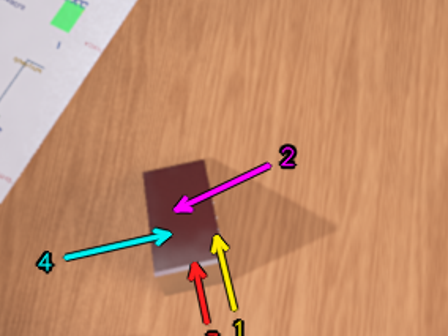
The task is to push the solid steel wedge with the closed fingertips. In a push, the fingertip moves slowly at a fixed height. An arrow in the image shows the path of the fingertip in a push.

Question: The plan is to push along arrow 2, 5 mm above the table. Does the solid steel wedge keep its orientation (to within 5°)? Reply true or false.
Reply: false
